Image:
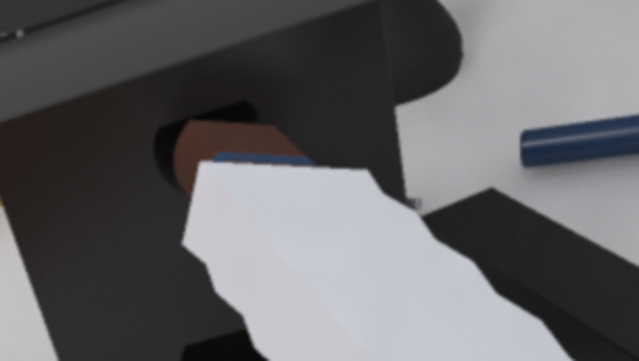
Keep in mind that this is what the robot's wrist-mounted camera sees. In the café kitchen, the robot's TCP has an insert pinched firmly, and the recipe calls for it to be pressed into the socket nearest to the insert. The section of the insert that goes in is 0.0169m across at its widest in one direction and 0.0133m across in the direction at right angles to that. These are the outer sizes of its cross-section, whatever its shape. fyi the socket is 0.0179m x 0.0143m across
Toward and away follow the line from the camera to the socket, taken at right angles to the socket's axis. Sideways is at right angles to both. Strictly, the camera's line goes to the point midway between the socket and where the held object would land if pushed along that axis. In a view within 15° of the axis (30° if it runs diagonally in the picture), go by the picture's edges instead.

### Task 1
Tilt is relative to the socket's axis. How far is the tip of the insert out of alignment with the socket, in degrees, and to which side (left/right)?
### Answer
10 degrees, left
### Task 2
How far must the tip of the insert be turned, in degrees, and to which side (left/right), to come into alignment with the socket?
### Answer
10 degrees, right
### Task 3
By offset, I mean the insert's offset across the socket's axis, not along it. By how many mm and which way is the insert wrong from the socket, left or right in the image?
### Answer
1.8 mm right
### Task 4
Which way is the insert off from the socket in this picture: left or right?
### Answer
right
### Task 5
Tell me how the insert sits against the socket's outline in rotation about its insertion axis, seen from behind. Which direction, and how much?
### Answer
Clockwise, 25 degrees
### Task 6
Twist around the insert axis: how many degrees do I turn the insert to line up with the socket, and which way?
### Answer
25°, counterclockwise
